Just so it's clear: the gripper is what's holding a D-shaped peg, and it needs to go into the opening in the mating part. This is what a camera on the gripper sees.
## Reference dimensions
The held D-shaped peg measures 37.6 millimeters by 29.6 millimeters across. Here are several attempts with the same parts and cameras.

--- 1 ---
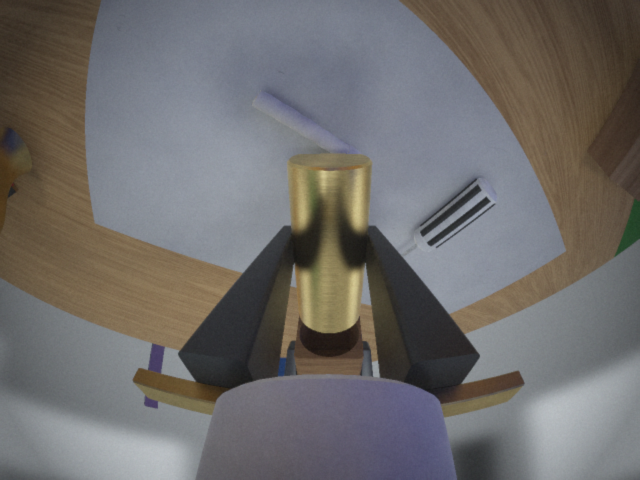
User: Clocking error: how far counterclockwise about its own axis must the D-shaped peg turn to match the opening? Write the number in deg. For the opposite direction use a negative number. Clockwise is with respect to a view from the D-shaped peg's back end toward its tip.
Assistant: 0.0
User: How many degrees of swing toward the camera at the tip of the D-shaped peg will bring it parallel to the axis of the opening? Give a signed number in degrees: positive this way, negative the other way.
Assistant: 0.0
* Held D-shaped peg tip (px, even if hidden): [329, 310]
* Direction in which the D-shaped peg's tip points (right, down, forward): [0.02, 0.87, 0.50]

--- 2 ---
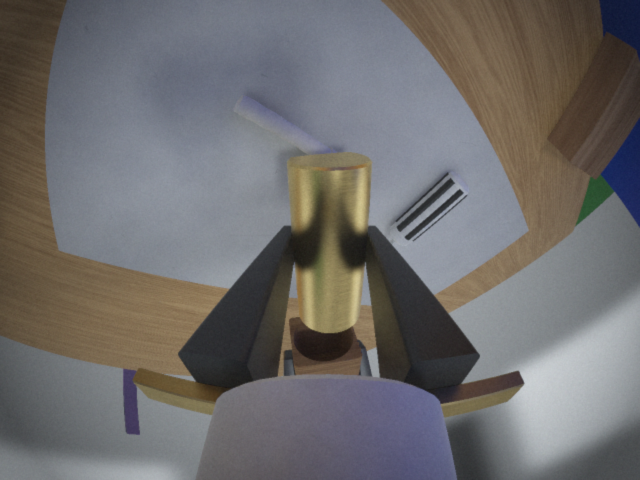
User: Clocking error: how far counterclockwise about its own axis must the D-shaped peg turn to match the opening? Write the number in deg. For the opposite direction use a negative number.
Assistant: -12.7
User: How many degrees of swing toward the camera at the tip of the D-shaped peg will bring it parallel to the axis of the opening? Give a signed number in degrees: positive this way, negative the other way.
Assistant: 0.0
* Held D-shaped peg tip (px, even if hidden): [329, 310]
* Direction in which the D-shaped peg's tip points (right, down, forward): [0.02, 0.87, 0.50]

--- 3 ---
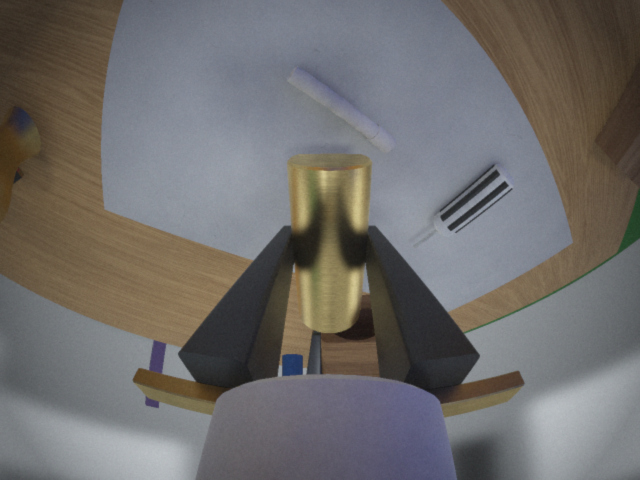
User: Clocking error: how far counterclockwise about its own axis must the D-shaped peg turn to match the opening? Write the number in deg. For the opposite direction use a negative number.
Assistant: 0.0
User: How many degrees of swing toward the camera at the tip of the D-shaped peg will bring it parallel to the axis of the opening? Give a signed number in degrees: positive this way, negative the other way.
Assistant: 0.0
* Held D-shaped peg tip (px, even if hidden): [329, 310]
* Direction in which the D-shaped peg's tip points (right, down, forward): [0.02, 0.87, 0.50]

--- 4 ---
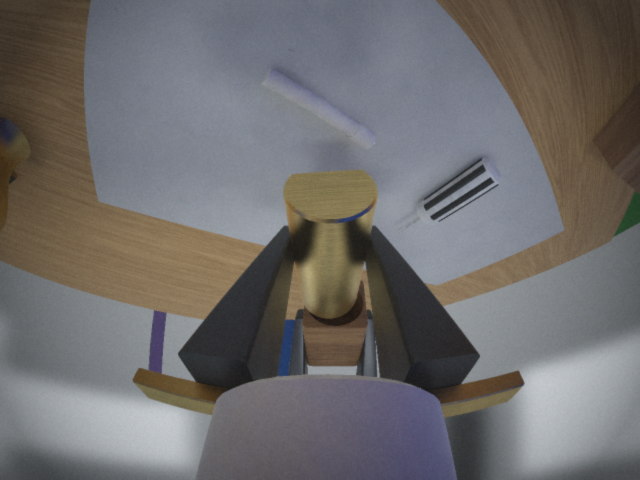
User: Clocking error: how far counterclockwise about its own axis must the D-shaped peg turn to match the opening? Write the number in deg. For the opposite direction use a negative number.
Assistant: -6.6
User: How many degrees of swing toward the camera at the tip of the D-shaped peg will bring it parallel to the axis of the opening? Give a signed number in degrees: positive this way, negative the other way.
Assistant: 13.0
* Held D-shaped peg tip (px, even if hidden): [328, 293]
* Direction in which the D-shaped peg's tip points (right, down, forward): [0.02, 0.62, 0.79]

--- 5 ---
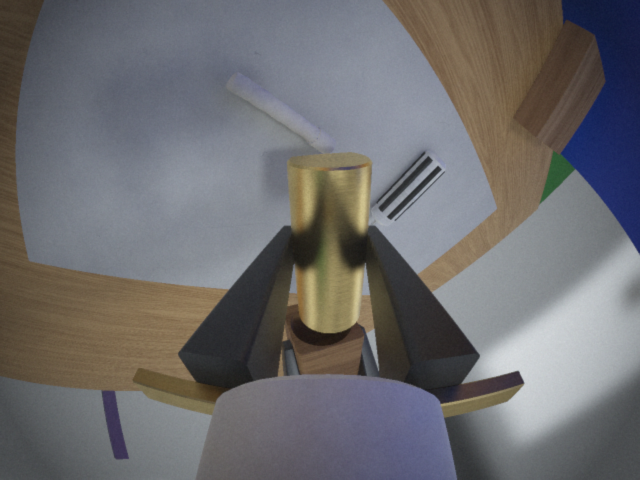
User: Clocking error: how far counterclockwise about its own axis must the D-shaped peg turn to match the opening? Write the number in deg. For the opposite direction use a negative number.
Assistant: 0.7
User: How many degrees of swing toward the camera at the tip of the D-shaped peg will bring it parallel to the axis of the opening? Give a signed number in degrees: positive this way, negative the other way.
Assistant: 0.0
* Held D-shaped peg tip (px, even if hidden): [329, 310]
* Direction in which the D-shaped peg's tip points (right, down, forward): [0.02, 0.87, 0.50]

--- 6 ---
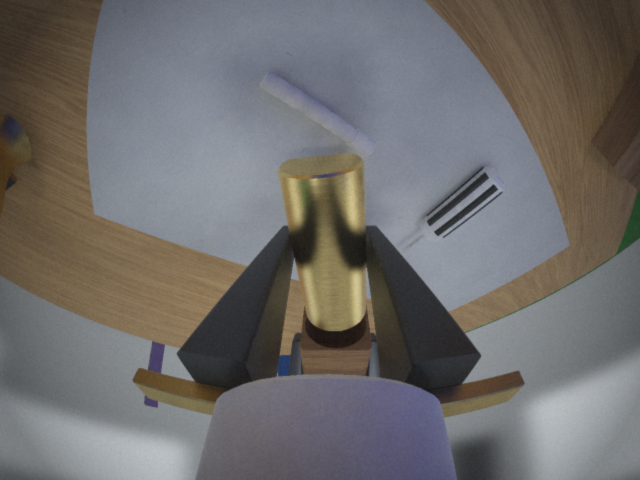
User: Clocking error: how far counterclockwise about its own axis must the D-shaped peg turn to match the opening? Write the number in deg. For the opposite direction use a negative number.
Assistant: 0.0
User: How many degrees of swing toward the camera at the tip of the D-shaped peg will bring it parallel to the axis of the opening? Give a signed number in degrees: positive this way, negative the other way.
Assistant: 3.6
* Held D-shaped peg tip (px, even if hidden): [336, 308]
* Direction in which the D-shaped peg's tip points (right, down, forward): [0.11, 0.83, 0.55]

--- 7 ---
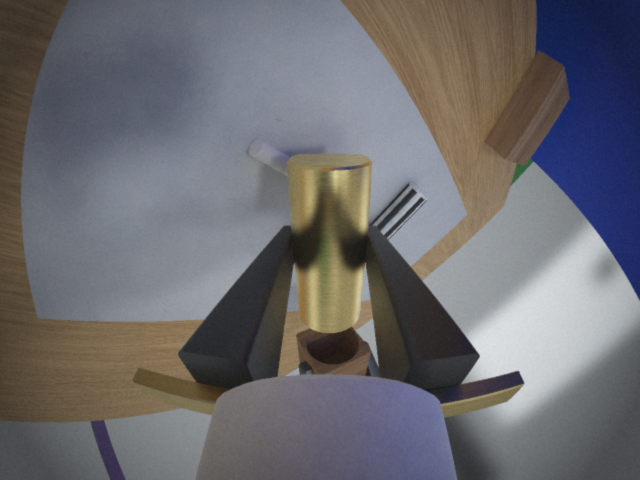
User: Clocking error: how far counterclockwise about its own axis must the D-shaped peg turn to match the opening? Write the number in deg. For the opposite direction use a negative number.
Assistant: 29.5
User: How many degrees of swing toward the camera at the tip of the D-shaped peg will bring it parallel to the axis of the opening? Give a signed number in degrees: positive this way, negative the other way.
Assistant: 0.0
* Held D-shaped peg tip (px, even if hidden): [329, 310]
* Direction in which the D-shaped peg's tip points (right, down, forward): [0.02, 0.87, 0.50]

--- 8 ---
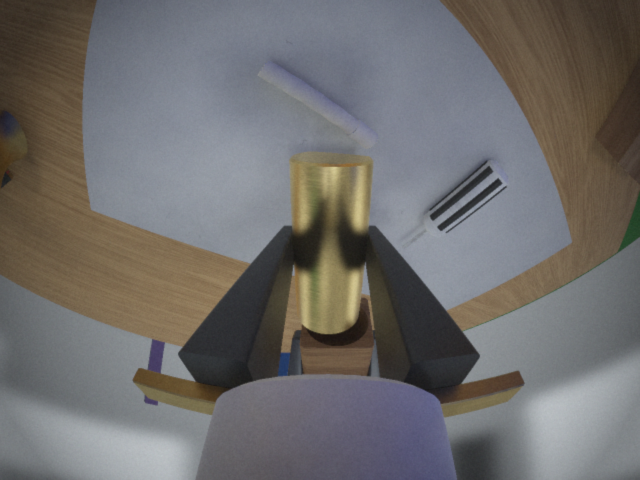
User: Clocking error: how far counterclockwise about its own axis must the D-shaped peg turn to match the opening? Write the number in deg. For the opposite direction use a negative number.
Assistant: 21.8
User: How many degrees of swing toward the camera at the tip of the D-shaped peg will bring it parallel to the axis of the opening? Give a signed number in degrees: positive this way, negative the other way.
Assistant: -2.8
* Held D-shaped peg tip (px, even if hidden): [327, 312]
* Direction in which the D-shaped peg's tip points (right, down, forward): [0.00, 0.88, 0.47]
